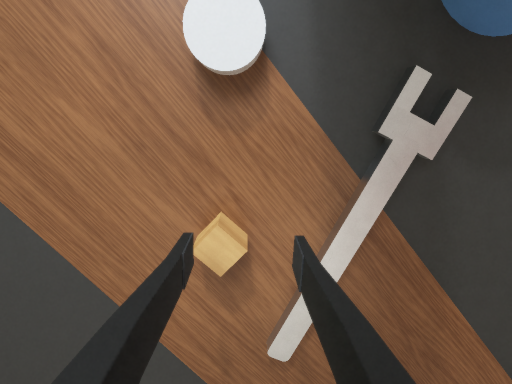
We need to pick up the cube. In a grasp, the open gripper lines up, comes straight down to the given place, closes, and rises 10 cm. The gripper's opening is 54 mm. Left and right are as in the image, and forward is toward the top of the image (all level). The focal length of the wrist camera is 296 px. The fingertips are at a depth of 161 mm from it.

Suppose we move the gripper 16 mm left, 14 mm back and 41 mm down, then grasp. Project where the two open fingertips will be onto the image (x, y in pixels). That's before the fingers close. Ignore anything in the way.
(182, 240) and (261, 242)

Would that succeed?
Yes
